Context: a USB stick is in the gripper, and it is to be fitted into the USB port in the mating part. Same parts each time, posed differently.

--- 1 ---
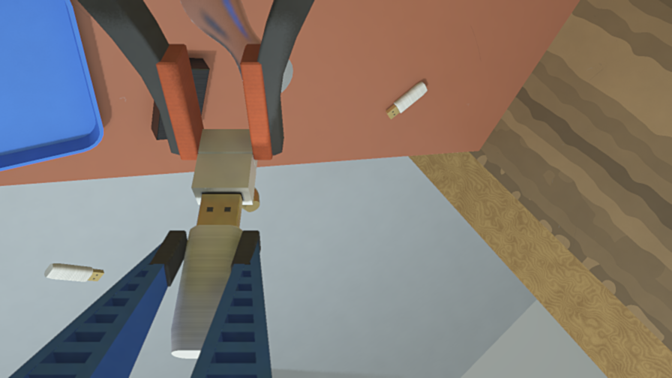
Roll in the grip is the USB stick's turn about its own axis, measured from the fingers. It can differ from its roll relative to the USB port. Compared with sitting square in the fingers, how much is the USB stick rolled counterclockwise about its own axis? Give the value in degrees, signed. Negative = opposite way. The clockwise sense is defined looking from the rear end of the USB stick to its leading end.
0.0
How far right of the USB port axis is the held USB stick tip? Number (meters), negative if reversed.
0.0000
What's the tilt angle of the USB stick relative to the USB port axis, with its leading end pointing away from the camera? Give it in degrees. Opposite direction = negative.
0.0
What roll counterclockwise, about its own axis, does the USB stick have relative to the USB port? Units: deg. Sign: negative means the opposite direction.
0.0
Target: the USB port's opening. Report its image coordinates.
(222, 196)
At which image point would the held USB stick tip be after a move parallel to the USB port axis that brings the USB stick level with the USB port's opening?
(222, 196)

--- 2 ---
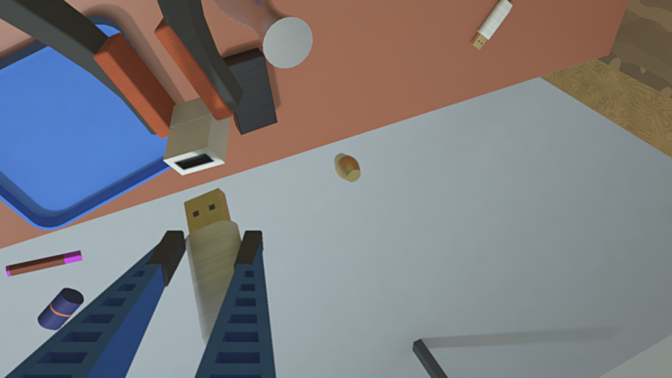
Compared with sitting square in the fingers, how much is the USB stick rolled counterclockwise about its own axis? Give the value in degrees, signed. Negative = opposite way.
15.1
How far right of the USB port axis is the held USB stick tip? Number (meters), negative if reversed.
0.0046
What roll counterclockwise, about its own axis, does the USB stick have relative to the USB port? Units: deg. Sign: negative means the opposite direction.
-7.9
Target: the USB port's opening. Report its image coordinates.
(194, 161)
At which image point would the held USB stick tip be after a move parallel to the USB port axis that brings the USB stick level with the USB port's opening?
(209, 156)

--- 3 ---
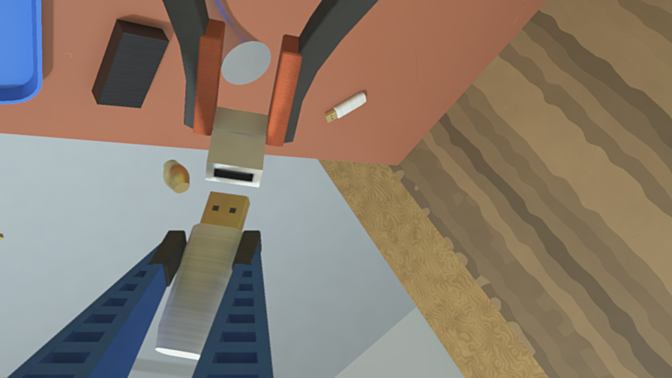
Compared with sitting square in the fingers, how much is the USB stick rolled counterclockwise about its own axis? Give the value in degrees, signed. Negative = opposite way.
0.2
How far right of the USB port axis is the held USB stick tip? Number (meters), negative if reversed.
0.0000
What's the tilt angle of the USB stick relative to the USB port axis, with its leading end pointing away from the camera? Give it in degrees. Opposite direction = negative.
-4.5
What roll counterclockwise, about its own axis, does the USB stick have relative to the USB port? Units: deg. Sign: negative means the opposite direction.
14.4
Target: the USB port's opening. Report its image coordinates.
(233, 175)
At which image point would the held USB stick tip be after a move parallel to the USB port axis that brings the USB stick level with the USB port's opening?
(233, 175)

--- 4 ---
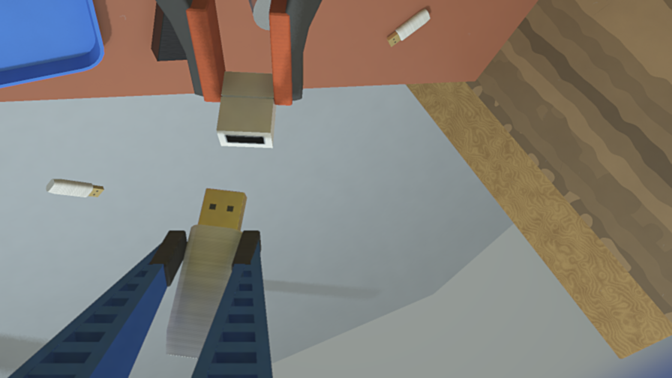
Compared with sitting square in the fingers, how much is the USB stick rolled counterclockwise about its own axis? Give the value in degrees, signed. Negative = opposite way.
0.4
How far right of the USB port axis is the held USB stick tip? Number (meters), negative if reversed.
-0.0037
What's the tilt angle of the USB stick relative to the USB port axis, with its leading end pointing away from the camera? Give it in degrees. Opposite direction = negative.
-5.0
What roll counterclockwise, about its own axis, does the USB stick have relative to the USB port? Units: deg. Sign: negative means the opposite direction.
2.7
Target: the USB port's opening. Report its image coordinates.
(245, 139)
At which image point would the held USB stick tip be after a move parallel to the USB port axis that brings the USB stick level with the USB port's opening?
(234, 133)
